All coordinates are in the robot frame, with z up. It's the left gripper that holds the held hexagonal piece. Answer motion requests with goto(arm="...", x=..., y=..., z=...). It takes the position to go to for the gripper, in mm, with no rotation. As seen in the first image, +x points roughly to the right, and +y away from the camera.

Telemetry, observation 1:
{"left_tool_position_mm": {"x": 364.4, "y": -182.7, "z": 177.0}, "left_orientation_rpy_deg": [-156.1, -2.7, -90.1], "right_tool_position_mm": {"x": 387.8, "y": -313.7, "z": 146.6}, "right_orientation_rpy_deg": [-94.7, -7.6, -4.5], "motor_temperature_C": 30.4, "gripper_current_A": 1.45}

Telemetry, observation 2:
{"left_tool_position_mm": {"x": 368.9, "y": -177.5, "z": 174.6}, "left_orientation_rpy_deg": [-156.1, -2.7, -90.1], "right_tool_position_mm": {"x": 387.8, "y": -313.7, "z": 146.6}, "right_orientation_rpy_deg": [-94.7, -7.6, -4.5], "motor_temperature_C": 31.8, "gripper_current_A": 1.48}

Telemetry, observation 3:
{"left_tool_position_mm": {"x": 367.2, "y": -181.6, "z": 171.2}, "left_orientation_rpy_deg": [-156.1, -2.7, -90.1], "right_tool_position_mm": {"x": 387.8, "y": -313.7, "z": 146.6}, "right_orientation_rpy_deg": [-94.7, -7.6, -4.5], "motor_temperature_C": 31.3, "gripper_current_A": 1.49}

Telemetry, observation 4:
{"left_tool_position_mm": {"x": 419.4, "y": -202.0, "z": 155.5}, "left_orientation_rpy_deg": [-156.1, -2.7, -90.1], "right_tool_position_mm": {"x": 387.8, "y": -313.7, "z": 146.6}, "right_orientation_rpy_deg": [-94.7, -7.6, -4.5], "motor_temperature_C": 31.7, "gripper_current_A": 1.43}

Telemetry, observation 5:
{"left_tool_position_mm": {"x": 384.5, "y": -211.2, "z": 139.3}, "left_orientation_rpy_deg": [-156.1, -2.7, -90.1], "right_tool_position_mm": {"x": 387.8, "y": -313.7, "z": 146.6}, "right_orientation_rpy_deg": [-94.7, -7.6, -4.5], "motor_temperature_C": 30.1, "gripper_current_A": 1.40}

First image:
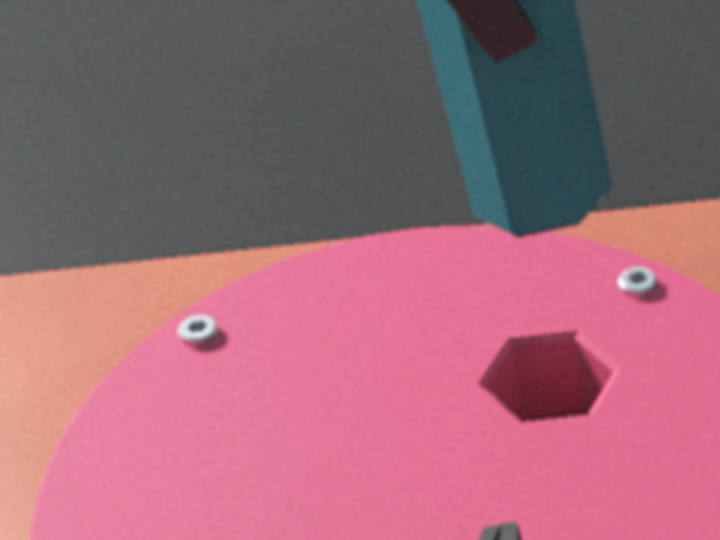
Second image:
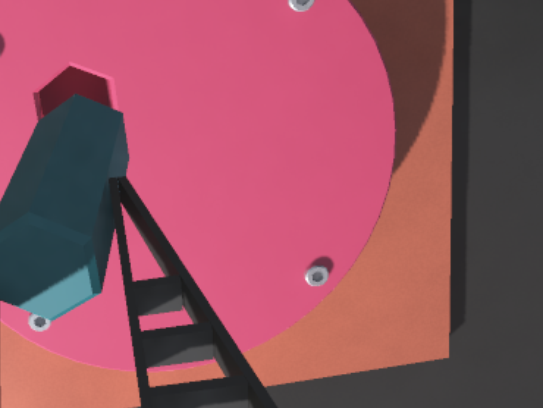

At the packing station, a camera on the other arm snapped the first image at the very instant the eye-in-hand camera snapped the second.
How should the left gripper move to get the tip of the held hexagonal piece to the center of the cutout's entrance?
goto(arm="left", x=382.9, y=-211.1, z=106.5)

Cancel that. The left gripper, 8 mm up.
goto(arm="left", x=384.5, y=-211.2, z=147.3)
